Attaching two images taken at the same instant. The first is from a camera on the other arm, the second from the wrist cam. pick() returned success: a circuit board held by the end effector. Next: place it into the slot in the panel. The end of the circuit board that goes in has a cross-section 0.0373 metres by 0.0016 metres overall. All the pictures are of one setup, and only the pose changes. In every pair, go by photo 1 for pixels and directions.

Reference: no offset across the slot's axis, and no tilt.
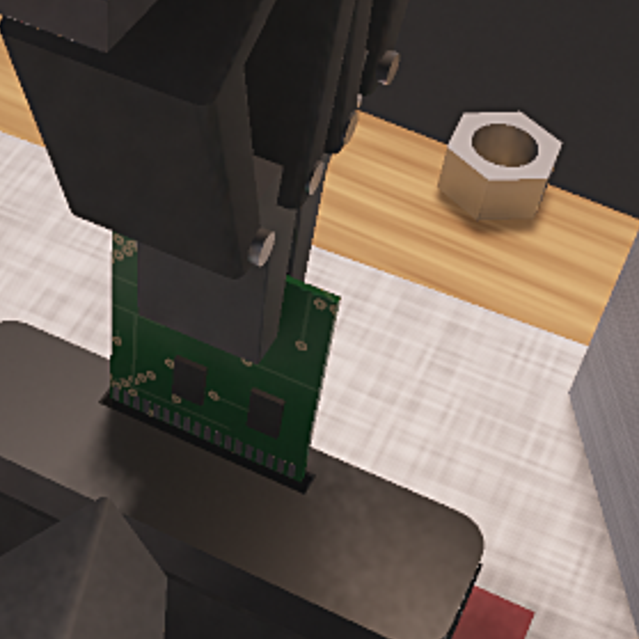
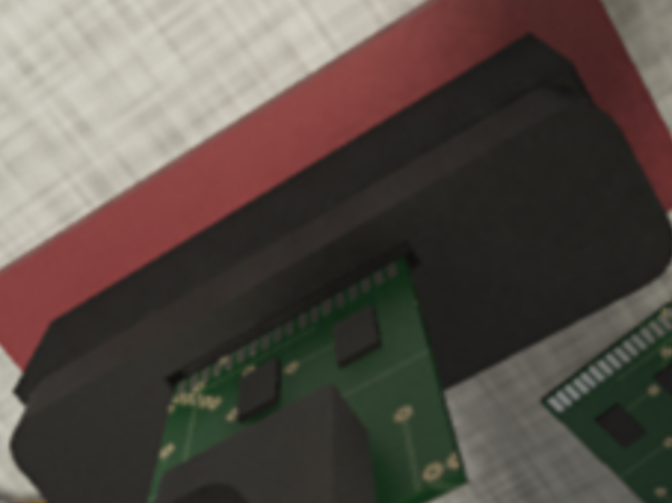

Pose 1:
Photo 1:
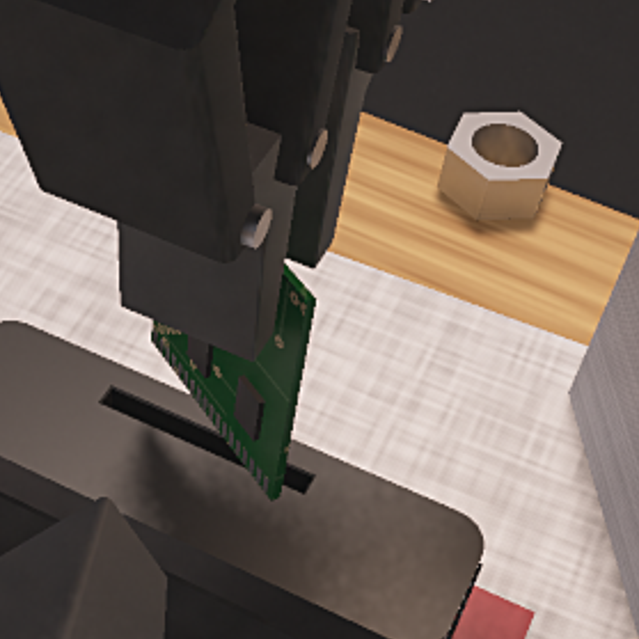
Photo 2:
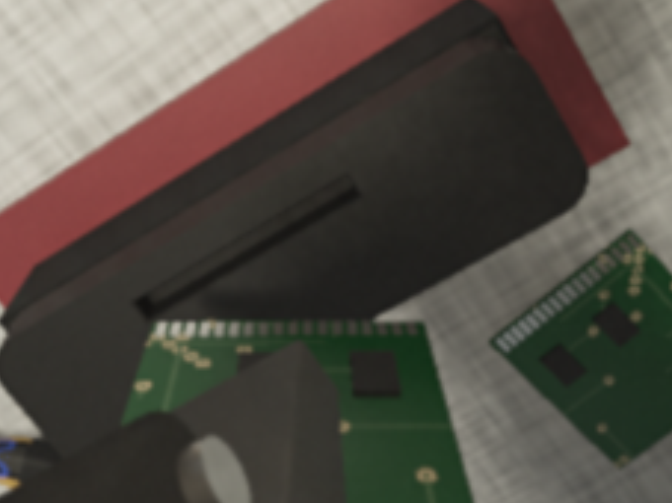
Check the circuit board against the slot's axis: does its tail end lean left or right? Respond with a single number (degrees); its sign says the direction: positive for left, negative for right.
0
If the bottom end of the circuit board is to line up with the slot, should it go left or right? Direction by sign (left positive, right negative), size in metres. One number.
0.0009
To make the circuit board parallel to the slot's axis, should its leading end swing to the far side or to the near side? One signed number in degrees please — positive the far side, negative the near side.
0
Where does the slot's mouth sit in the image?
[205, 438]
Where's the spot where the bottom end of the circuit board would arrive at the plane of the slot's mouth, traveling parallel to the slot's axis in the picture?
[206, 475]
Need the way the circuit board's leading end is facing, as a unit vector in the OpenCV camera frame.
[-0.04, 0.64, 0.77]

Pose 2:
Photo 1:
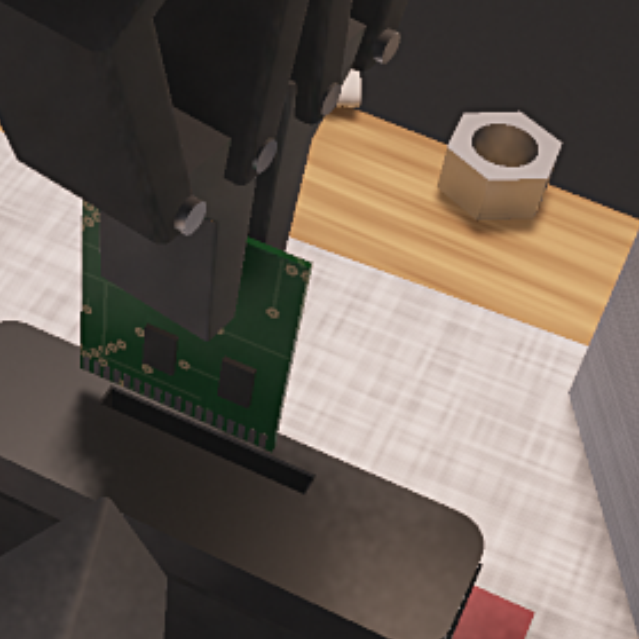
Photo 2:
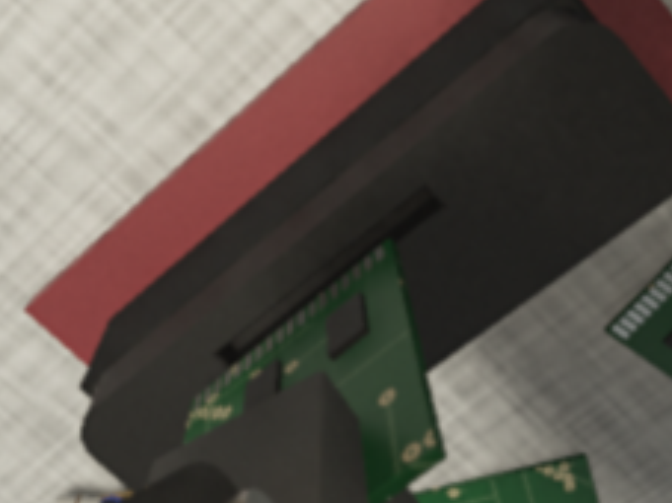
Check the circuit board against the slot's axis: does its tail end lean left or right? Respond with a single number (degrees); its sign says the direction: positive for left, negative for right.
-1
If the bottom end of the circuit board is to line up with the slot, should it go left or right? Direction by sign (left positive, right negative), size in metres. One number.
-0.0055
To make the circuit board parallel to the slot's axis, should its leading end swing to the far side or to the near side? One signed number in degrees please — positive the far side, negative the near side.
0
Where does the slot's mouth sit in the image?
[205, 438]
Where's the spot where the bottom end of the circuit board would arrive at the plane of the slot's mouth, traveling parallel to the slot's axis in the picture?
[174, 424]
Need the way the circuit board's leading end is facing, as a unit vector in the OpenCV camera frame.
[-0.06, 0.63, 0.78]

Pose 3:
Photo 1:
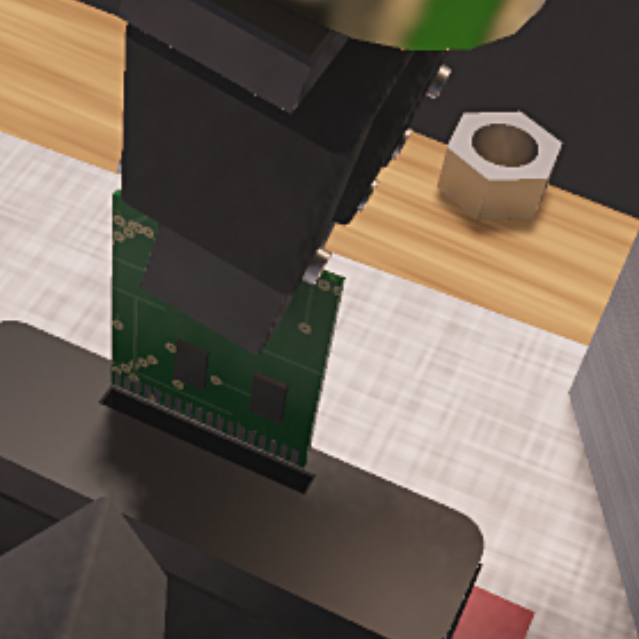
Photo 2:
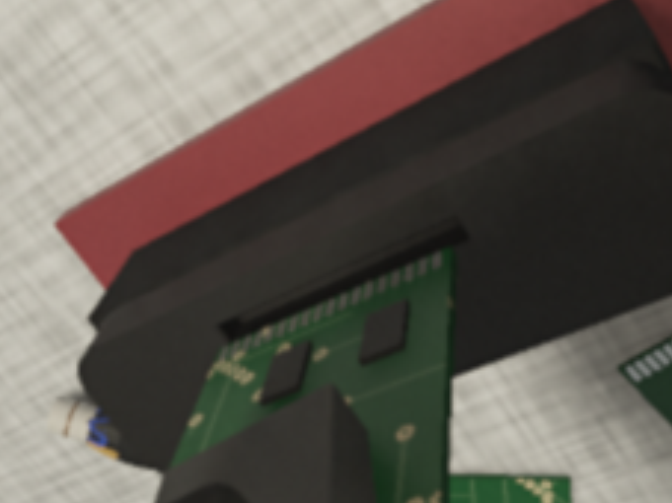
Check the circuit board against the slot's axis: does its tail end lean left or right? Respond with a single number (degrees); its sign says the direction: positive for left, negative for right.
0
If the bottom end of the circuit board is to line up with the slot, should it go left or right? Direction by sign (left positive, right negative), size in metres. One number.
0.0001
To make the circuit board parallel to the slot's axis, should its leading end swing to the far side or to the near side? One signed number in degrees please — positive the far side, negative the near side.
0
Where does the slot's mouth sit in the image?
[205, 438]
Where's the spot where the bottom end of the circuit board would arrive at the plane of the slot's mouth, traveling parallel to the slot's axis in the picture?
[205, 438]
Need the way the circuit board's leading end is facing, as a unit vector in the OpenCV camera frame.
[-0.04, 0.64, 0.77]

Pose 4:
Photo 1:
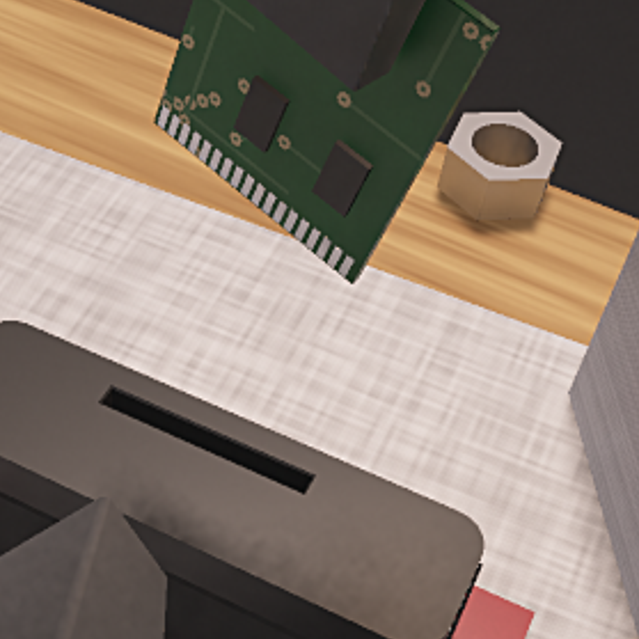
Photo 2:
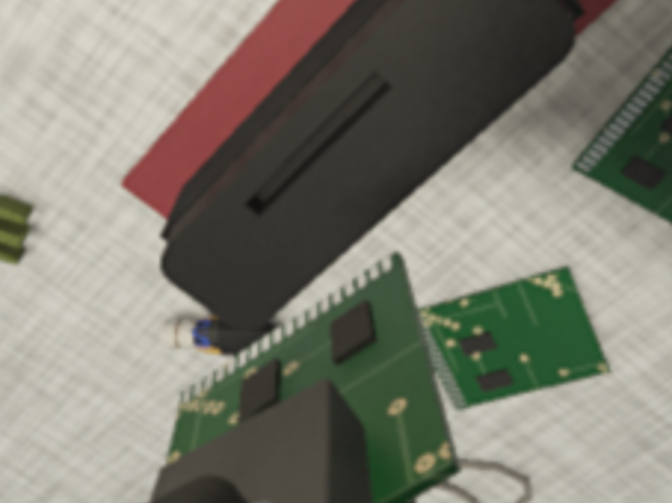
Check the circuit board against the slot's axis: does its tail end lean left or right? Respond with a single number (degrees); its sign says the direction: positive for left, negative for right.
-12
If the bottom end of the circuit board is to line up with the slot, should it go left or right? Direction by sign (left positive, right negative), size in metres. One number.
0.0034
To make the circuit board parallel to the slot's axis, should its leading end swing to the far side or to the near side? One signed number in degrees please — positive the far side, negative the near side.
-3
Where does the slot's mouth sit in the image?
[205, 438]
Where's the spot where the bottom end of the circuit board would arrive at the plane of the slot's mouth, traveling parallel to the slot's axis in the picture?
[223, 447]
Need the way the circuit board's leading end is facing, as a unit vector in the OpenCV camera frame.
[-0.24, 0.56, 0.79]

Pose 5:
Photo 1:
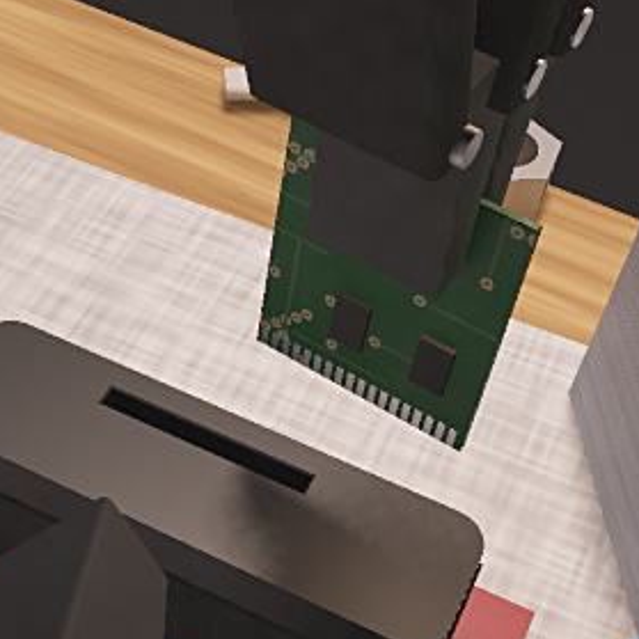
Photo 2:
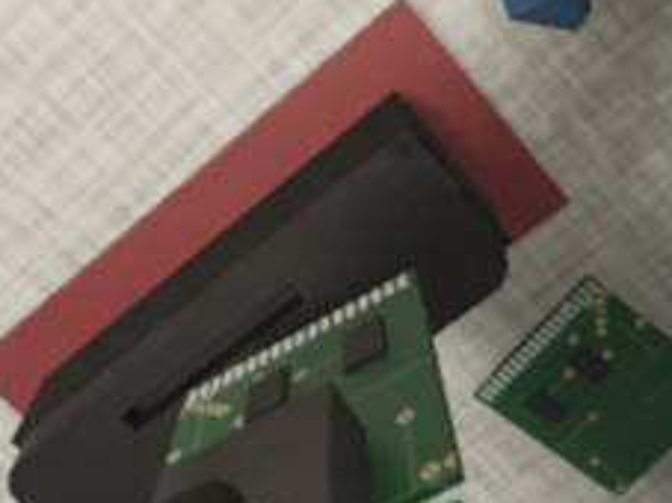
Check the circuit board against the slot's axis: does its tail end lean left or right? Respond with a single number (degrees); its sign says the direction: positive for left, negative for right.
-1
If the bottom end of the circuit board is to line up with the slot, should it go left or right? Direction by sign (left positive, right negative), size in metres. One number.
0.0235
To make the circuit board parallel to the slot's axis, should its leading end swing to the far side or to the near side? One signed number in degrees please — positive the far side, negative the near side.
2
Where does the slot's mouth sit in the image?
[205, 438]
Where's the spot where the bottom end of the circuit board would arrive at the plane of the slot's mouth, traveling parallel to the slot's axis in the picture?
[336, 479]
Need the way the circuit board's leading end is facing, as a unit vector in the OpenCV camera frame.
[-0.06, 0.67, 0.74]
